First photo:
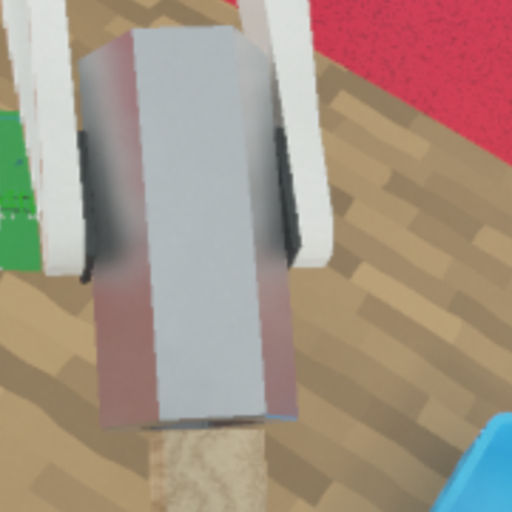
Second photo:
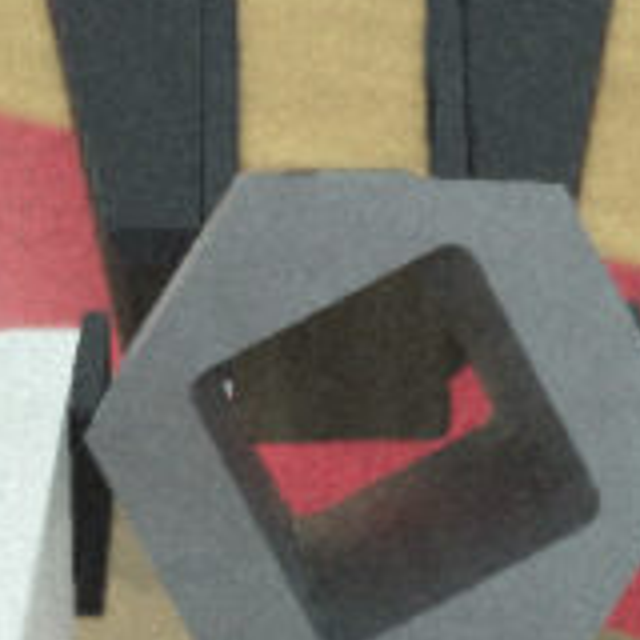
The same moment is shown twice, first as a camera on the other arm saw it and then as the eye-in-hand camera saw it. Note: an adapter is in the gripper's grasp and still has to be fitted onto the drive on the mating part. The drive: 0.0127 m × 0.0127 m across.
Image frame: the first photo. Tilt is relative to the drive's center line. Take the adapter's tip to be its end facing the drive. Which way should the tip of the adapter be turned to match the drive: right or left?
Left

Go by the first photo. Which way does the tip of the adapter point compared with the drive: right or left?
Right

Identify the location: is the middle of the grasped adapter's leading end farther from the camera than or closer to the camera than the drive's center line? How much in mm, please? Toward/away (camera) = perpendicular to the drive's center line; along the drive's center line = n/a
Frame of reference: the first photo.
Farther, 1.9 mm

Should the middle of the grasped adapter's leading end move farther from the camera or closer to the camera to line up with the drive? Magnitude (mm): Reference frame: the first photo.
Closer, 1.9 mm

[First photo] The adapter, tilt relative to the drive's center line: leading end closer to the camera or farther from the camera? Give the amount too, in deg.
Farther, 1.2 degrees

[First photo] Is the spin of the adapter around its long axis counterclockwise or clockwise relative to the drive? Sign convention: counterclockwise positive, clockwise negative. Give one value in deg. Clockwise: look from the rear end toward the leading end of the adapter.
26.9

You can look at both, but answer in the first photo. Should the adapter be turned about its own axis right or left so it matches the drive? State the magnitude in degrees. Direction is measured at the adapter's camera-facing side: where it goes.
Left, 26.9 degrees
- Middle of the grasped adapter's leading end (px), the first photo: [200, 425]
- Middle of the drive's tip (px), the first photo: [205, 433]
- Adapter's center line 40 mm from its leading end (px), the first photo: [179, 122]
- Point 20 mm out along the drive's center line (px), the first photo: [199, 277]
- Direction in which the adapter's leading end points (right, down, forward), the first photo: [0.04, 0.99, -0.11]
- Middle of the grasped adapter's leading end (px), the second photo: [344, 369]
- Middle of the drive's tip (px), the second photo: [340, 333]
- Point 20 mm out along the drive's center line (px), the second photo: [343, 360]
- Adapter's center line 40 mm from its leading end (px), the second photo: [383, 429]
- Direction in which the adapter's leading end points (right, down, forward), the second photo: [-0.02, -0.04, 1.00]
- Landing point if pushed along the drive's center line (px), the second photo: [343, 367]
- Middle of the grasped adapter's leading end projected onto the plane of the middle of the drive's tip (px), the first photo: [200, 435]
